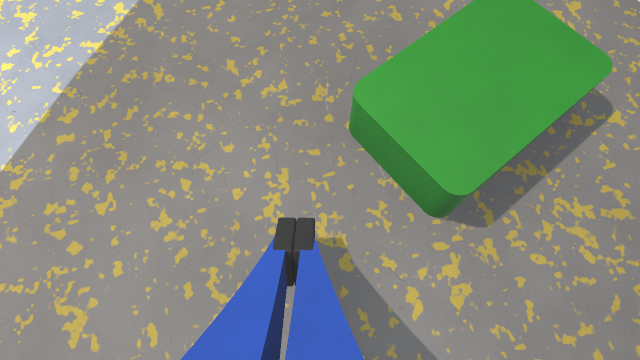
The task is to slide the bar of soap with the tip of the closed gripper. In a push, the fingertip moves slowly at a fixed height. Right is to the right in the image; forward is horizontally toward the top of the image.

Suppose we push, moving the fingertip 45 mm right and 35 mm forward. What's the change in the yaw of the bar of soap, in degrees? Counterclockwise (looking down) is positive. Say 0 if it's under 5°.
0
